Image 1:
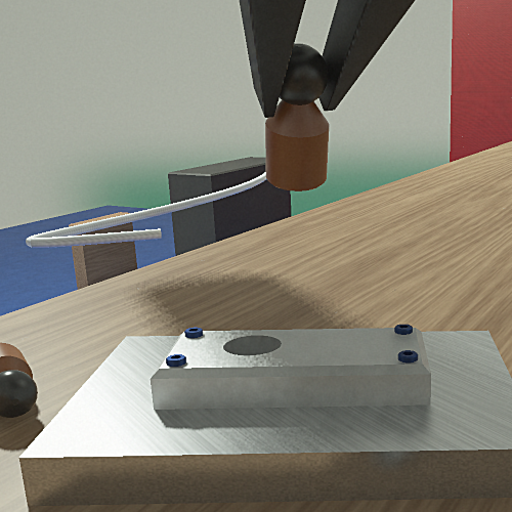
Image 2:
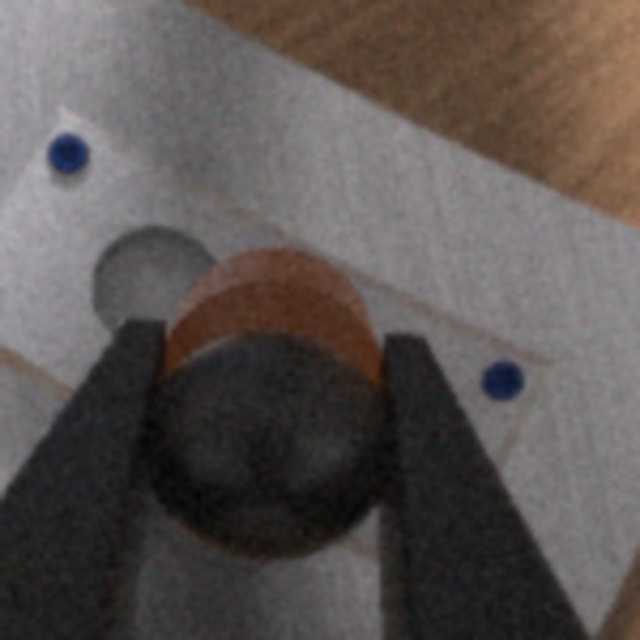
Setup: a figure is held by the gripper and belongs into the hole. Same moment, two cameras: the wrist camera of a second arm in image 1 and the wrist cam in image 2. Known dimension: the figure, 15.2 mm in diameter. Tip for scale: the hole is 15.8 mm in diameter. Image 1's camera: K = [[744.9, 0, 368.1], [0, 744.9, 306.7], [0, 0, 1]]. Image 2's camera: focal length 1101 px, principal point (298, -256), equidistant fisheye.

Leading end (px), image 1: (296, 177)
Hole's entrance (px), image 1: (252, 345)
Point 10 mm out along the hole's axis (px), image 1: (250, 310)
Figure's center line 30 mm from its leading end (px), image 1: (298, 58)
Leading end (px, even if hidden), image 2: (274, 338)
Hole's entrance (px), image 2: (156, 288)
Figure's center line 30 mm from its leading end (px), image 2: (266, 470)
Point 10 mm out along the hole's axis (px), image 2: (154, 276)
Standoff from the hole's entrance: 45.9 mm
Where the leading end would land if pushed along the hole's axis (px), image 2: (246, 375)
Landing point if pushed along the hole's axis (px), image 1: (303, 349)
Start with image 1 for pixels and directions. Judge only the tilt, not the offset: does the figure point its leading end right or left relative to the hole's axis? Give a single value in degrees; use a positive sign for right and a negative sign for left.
-3
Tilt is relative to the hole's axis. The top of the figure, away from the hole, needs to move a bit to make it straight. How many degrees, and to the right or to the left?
3° to the left
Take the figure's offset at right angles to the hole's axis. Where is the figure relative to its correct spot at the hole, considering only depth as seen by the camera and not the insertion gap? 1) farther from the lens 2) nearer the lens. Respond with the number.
2
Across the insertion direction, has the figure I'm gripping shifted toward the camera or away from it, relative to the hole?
It has shifted toward the camera.
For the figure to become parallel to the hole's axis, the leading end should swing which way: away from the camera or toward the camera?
Toward
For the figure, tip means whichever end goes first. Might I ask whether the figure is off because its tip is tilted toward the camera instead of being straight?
No
